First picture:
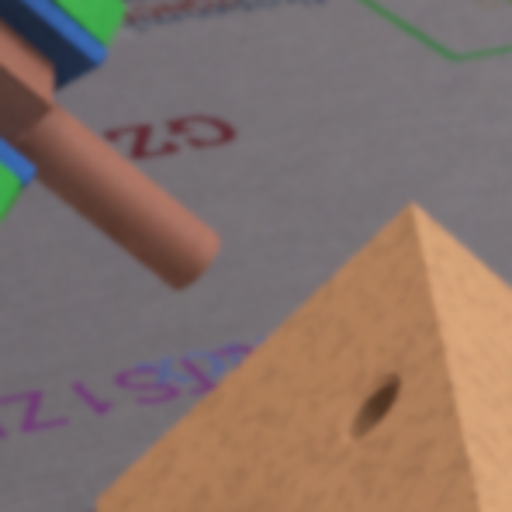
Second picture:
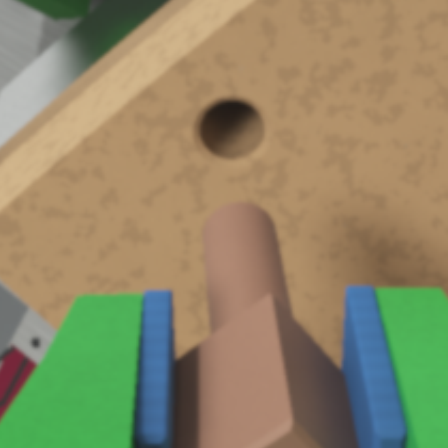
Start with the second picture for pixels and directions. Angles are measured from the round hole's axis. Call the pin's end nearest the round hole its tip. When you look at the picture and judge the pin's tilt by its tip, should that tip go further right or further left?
The tip should go further right.
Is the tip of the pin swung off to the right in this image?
No.
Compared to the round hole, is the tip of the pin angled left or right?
Left.
